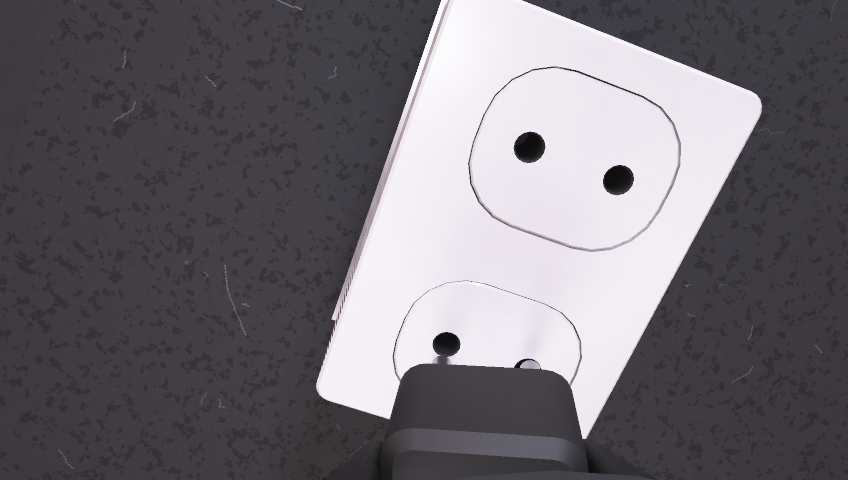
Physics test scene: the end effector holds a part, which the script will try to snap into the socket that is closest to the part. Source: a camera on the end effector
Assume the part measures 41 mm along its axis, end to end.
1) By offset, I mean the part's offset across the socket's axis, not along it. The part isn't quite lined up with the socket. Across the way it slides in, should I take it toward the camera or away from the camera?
toward
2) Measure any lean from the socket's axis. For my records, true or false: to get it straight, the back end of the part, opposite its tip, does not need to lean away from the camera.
False
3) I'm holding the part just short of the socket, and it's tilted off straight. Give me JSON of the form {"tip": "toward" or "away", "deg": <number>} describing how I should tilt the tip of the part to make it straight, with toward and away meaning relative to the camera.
{"tip": "toward", "deg": 2}
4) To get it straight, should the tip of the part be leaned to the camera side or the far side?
Lean it 2° to the camera side.
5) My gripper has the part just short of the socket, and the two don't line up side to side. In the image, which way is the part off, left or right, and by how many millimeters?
Left, 0.7 mm
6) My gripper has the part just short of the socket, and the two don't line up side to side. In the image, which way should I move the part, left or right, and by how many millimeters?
Right, 0.7 mm
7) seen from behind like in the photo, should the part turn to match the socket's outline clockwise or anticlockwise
clockwise
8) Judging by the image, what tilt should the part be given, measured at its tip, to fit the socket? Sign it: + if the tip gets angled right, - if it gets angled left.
-6°
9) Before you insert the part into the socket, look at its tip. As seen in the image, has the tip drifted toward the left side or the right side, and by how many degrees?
The right side, 6 degrees
